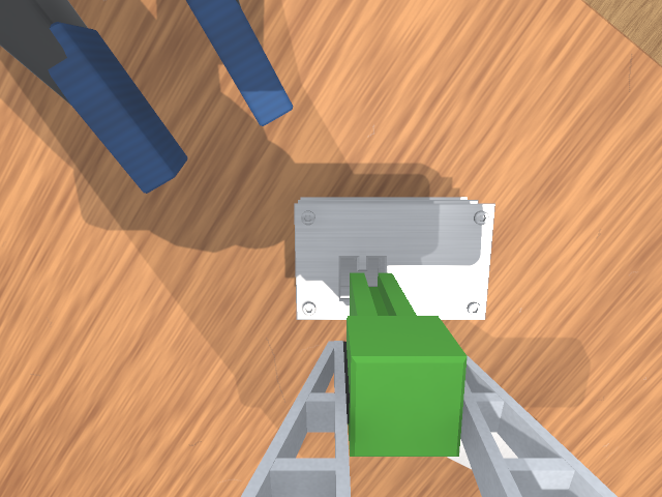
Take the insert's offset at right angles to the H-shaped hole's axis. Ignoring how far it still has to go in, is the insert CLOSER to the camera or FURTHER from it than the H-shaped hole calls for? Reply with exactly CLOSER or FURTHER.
FURTHER
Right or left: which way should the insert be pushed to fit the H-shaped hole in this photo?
It should be pushed to the left.
